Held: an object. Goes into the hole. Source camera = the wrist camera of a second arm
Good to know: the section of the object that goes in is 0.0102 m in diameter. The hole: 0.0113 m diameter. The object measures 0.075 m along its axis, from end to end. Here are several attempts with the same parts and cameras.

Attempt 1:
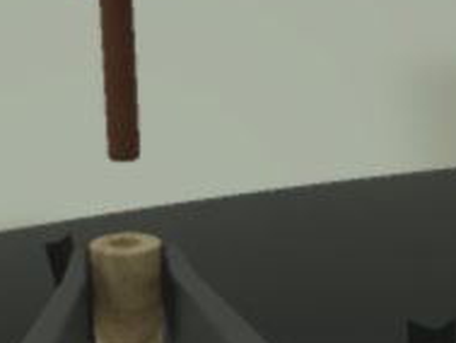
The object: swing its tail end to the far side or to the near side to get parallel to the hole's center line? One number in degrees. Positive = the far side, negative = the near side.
0
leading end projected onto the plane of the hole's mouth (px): (128, 244)

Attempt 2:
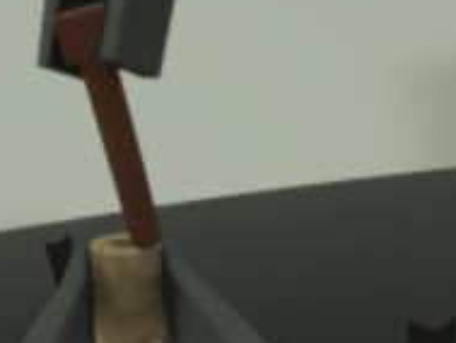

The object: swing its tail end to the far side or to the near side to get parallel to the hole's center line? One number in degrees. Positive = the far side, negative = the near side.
13
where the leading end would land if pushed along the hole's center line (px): (148, 248)

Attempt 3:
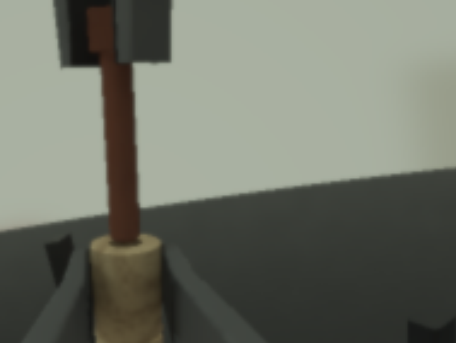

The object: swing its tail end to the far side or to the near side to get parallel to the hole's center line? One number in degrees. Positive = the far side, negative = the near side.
0
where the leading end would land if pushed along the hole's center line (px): (125, 242)

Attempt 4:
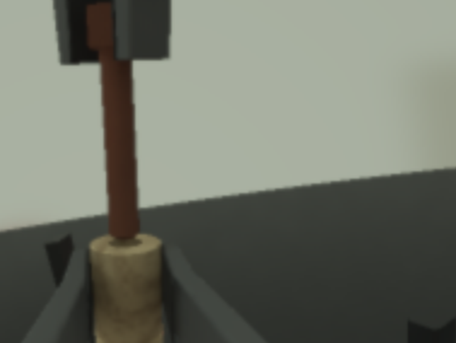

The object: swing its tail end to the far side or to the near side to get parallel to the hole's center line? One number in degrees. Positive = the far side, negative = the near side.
0
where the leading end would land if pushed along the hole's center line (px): (124, 242)

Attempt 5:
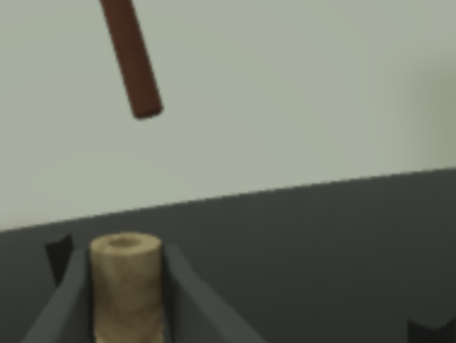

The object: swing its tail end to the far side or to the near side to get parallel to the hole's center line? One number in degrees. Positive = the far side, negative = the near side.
-10
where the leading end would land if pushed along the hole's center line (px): (153, 240)

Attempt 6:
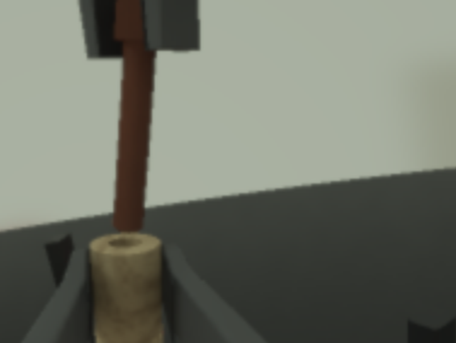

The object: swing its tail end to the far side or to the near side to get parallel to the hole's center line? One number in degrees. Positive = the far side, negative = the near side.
5
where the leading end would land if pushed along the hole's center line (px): (128, 241)
